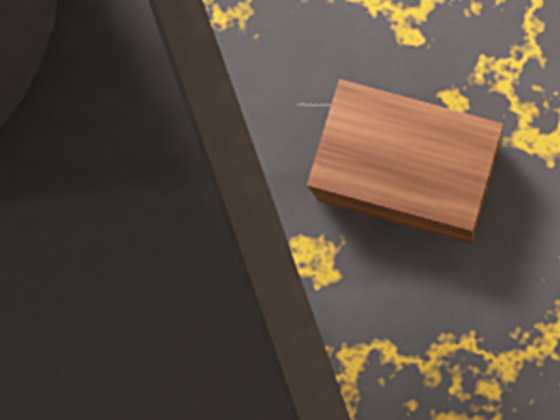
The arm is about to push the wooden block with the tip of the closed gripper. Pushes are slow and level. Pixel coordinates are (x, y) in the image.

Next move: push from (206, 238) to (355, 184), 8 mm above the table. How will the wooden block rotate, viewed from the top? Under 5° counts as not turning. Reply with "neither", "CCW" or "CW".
neither
